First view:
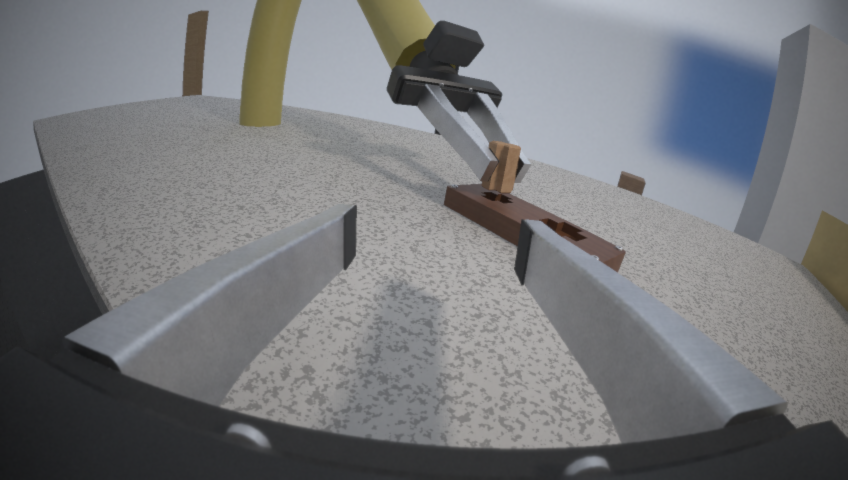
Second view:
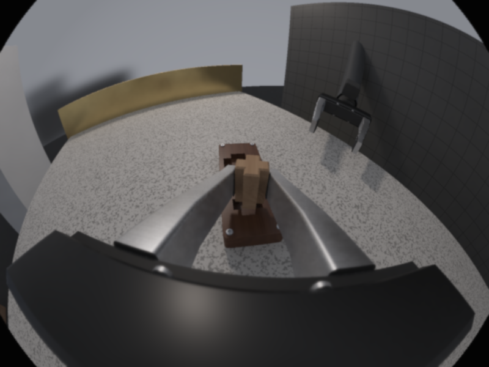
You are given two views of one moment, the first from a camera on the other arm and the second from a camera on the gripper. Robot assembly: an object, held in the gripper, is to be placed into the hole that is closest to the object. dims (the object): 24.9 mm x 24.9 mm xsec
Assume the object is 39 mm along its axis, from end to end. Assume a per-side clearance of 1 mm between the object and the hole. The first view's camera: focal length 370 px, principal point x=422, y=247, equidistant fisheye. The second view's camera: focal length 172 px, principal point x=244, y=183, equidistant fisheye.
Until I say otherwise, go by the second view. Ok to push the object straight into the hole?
No. Tilt the object's tail end 2 deg away from the camera, pivoting on its lower end. Twist it 13 deg counterclockwise, as seen from its tail end. Shift the object 2 mm left. Then push it straight in.

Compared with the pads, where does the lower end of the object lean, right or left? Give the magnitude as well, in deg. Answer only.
0 deg

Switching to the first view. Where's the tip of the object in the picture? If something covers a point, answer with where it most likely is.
x=497, y=189

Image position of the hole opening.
x=497, y=197

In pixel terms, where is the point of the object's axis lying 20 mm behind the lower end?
x=501, y=166

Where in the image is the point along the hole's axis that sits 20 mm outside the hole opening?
x=502, y=174

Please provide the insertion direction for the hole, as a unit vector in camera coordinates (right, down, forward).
[-0.15, 0.89, 0.43]

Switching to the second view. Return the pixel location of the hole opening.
x=247, y=203

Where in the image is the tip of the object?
x=249, y=198

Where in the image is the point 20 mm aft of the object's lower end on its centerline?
x=251, y=182

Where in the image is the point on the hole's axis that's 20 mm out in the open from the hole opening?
x=248, y=187

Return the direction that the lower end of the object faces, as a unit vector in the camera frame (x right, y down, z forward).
[-0.03, 0.71, 0.70]

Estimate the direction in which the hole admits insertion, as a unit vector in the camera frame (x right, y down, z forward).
[-0.03, 0.74, 0.67]

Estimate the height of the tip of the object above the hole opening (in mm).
7

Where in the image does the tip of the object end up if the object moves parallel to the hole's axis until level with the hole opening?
x=249, y=203

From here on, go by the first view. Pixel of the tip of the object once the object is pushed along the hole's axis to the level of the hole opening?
x=495, y=197
